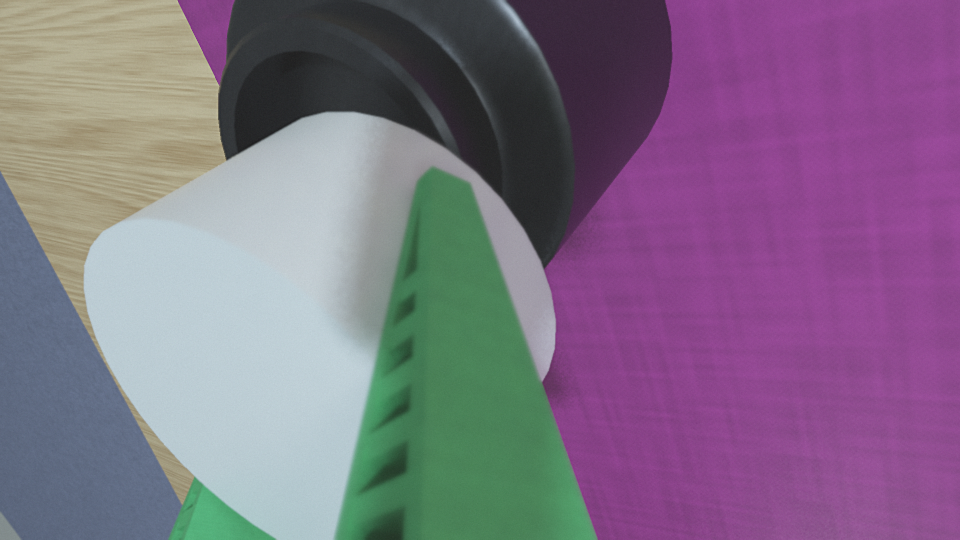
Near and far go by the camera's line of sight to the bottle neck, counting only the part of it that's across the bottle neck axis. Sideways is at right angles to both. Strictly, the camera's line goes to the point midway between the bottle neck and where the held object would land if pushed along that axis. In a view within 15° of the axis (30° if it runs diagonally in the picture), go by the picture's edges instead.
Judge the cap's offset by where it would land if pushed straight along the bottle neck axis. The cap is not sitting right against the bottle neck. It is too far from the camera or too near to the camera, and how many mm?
Too near to the camera, by 2.4 mm.
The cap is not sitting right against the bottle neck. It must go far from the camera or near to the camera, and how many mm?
Far from the camera, by 2.4 mm.
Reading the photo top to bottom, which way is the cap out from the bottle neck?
Toward the bottom
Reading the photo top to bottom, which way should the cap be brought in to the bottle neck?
Toward the top
